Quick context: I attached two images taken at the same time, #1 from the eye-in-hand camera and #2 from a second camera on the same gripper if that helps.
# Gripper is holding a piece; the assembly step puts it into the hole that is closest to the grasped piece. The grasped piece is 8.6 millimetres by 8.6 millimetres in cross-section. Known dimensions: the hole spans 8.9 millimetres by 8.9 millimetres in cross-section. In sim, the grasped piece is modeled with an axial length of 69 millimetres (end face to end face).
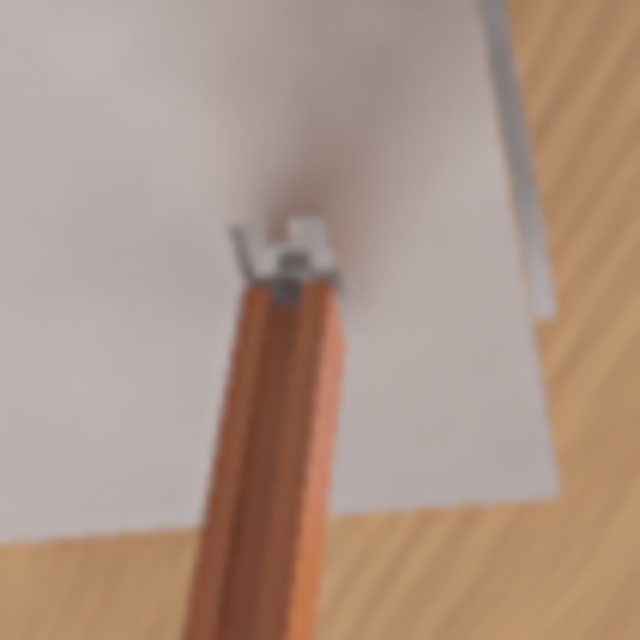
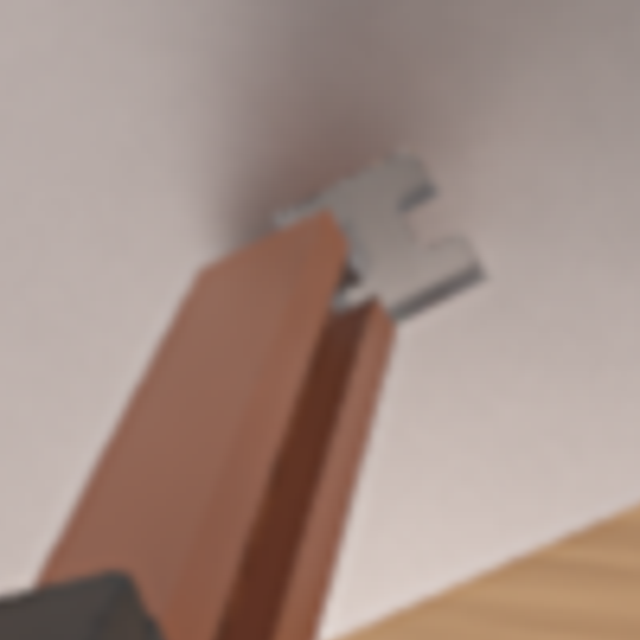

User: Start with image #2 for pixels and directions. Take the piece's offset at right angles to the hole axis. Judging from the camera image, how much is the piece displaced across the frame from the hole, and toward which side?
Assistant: 4 mm toward the left
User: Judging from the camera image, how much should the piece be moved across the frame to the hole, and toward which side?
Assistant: 4 mm toward the right
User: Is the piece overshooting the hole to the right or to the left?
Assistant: left
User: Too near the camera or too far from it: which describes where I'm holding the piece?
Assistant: Too far from it.
